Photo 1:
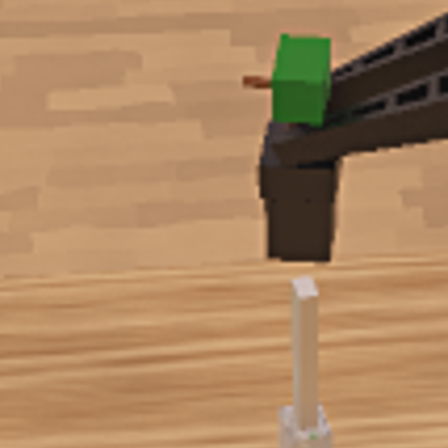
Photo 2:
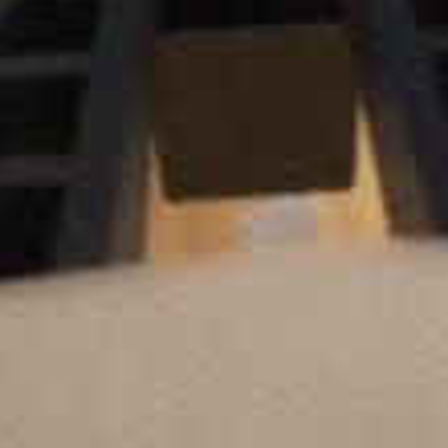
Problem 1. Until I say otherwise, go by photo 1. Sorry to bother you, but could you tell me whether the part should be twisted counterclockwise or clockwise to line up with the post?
Counterclockwise
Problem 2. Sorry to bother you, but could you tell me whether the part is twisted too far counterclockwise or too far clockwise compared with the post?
Clockwise
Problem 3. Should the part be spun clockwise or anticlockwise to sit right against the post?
anticlockwise
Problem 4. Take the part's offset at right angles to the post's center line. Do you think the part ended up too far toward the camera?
Yes
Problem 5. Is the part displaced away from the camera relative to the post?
No
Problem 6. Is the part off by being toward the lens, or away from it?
Toward the lens, 2.2 mm.
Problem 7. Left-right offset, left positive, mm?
0.8 mm
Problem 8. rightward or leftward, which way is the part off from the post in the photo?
leftward
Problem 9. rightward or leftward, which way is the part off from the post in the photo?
leftward
